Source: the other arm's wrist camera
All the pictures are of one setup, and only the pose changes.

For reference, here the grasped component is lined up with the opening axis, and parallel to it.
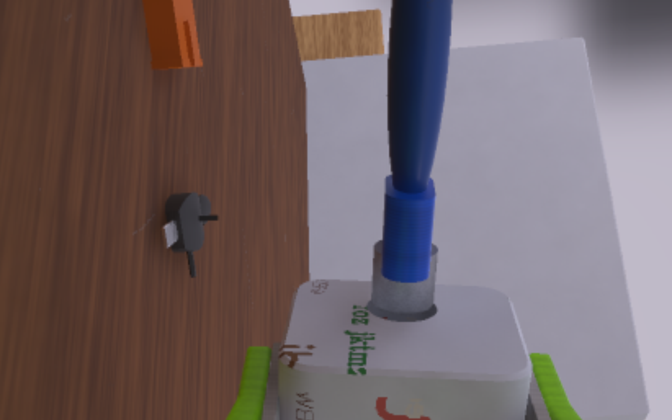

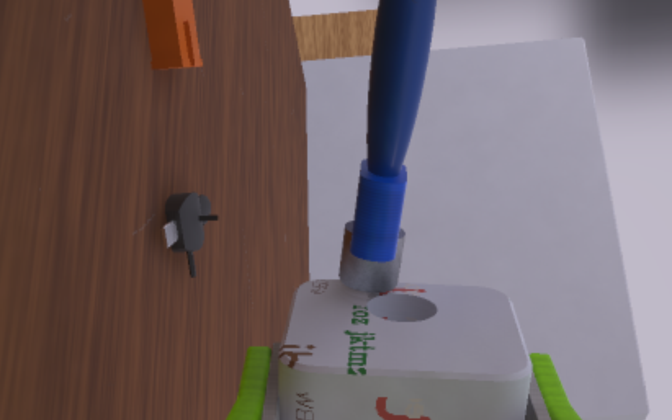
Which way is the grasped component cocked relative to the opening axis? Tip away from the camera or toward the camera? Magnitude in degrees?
1 degree toward
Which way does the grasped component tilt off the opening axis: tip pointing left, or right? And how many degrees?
5 degrees left
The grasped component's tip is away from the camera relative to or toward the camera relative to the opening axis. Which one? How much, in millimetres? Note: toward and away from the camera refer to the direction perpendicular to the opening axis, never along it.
8.2 mm away

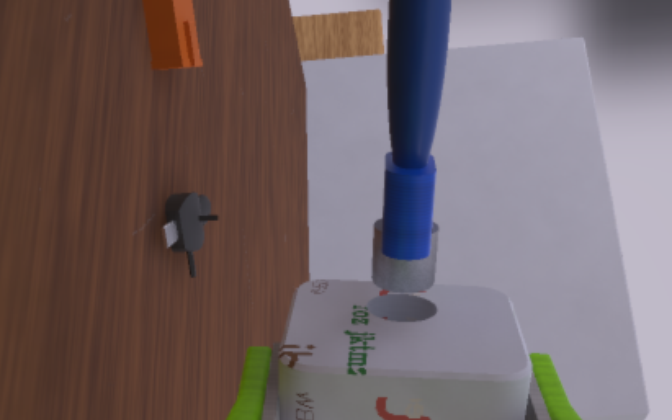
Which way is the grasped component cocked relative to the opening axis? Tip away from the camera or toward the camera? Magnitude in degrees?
0 degrees
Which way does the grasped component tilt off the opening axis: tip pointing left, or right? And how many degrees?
0 degrees
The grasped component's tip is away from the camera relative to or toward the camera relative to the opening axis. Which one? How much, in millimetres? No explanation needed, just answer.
0.0 mm

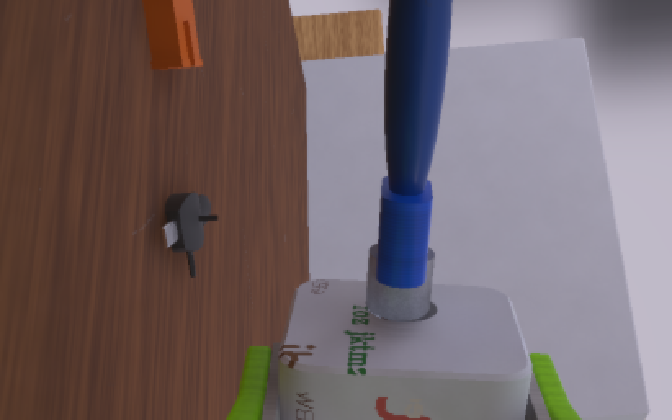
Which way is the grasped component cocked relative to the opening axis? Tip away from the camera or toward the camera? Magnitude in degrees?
0 degrees
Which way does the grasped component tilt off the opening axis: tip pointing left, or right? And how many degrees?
1 degree left
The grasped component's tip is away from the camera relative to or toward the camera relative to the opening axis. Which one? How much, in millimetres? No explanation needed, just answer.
4.4 mm toward

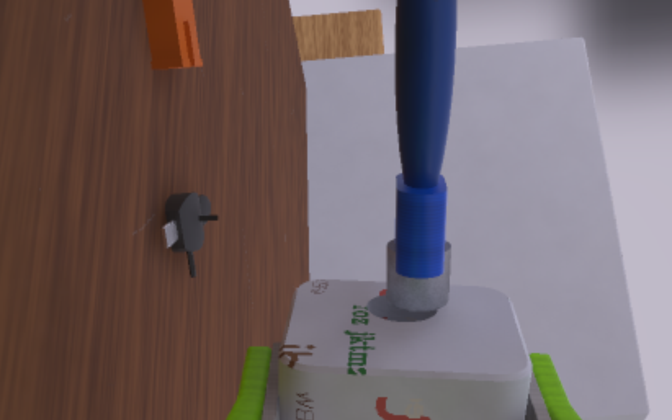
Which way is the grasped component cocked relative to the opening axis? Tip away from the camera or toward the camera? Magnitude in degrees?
2 degrees toward
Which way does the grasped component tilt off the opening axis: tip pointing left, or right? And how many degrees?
2 degrees right
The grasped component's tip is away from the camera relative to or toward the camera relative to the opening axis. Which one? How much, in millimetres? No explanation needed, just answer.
0.3 mm toward

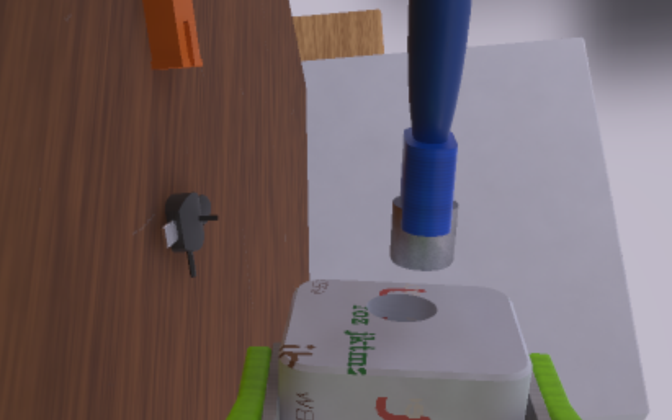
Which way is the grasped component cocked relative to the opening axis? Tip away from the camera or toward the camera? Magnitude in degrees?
0 degrees
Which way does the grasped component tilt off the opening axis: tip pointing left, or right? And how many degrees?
0 degrees
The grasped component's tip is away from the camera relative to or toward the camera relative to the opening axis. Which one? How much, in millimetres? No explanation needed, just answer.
0.5 mm away
